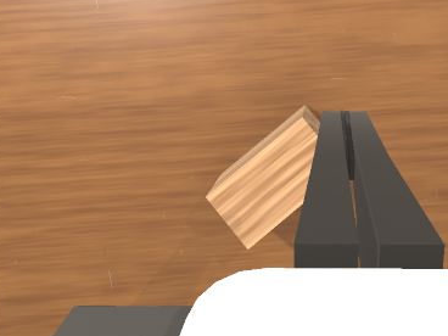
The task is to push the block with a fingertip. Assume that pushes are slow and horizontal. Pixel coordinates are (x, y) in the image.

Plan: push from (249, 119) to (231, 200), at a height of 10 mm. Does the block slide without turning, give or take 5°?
No
